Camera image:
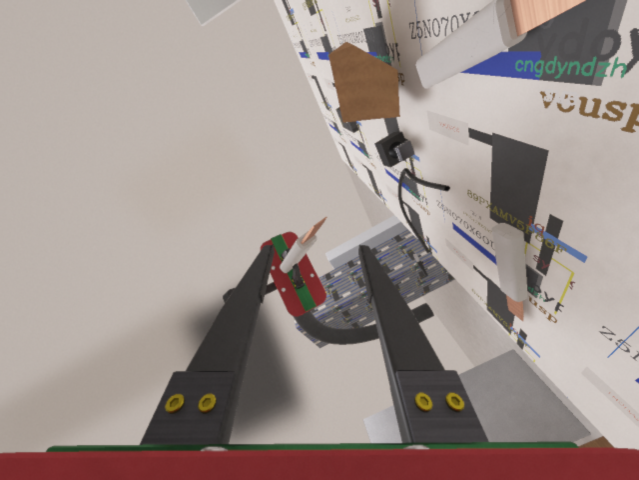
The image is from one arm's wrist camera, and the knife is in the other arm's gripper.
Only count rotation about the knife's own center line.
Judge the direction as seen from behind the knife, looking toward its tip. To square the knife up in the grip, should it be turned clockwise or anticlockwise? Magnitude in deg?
15° anticlockwise
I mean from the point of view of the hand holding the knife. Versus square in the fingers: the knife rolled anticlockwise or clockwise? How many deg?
15° clockwise
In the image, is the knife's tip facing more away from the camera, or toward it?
toward
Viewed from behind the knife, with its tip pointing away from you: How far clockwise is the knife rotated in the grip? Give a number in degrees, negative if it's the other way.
15
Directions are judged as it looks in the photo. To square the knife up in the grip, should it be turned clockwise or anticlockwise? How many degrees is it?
15° clockwise
